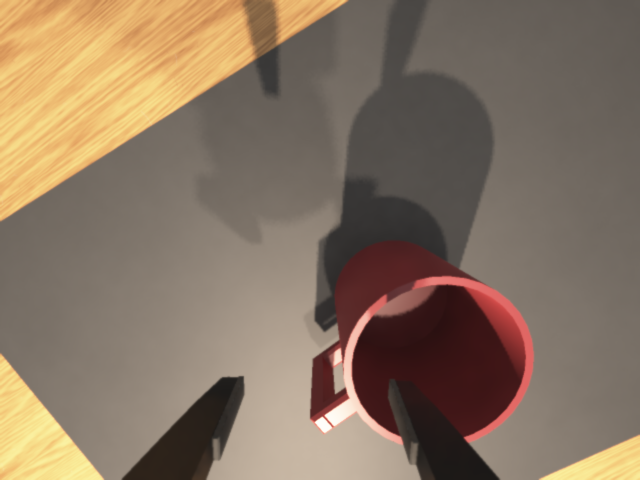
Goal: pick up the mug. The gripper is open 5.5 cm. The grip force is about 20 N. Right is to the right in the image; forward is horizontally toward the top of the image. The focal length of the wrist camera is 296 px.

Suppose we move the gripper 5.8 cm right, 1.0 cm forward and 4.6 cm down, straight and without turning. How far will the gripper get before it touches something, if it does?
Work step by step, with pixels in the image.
Path of the gripper's tip: (316, 386) to (427, 311)
Height above the table: 11.1 cm to 6.5 cm
After 5.4 cm, a finger hits the mug at (348, 346).
Answer: About 5.4 cm

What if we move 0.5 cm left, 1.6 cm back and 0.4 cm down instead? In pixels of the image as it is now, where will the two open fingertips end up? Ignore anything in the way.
(236, 414) and (371, 417)

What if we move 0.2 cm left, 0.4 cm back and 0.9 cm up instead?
(232, 412) and (387, 415)

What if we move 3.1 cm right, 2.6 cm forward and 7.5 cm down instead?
(323, 267) and (412, 269)

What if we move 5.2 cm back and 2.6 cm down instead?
(262, 444) and (372, 447)

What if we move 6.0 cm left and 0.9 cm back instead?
(90, 405) and (232, 409)

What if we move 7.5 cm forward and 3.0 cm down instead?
(254, 184) and (380, 187)

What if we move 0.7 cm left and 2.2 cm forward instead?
(224, 331) and (372, 335)
